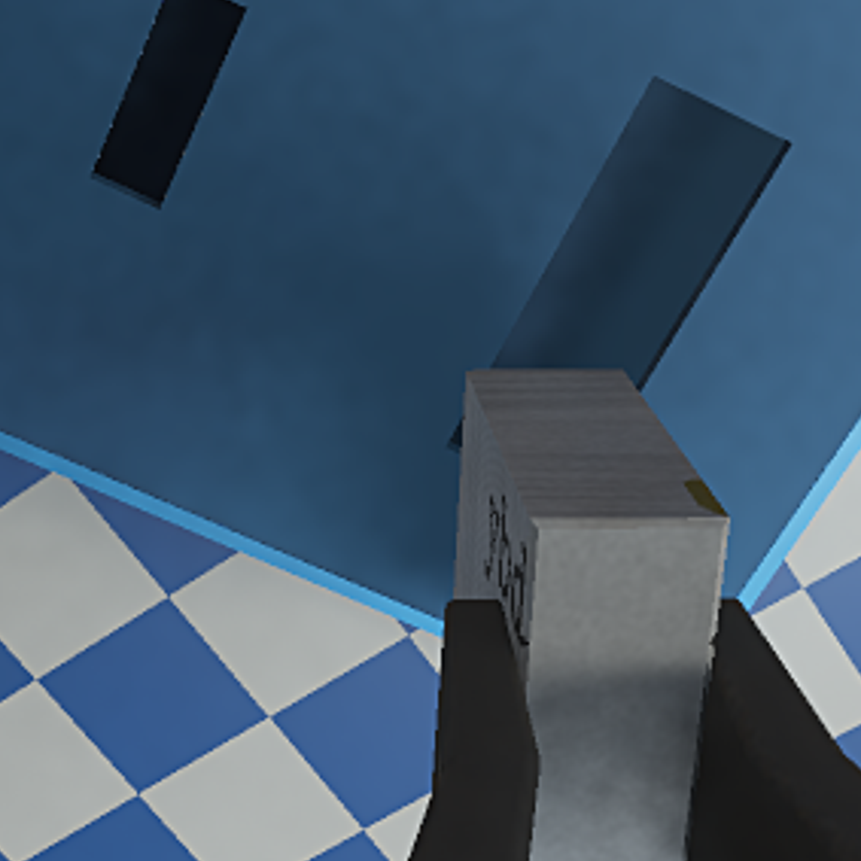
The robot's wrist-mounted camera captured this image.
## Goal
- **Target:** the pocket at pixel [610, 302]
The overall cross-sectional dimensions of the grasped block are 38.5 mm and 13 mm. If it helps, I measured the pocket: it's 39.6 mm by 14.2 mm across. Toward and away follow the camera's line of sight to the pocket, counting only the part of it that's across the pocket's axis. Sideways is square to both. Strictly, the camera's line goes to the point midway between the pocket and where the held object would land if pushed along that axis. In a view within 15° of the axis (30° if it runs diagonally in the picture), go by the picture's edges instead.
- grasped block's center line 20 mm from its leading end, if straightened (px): (553, 700)
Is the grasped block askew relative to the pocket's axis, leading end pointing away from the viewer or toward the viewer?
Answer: away
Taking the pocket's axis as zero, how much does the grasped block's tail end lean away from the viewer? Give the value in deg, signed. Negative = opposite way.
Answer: -2.2
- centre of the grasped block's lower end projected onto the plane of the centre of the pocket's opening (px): (506, 477)
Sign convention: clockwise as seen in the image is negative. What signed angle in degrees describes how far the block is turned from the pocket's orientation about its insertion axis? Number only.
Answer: 24.5
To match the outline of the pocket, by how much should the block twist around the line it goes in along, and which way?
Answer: Clockwise, 24.5°.
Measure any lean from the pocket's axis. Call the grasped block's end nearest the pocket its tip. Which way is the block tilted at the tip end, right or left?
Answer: Left
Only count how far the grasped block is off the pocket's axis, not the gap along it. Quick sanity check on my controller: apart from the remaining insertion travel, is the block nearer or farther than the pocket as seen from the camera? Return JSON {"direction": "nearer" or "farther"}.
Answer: {"direction": "farther"}
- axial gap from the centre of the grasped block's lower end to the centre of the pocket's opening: 21.6 mm
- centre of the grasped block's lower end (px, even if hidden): (527, 579)
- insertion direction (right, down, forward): [0.06, -0.46, 0.89]
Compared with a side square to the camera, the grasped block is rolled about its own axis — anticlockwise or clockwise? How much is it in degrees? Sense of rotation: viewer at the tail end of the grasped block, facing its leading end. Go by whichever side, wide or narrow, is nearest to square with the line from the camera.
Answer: 23.1 degrees clockwise
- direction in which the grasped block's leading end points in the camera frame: [0.00, -0.40, 0.92]
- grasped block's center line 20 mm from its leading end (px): (570, 686)
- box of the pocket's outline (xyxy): [445, 75, 792, 504]
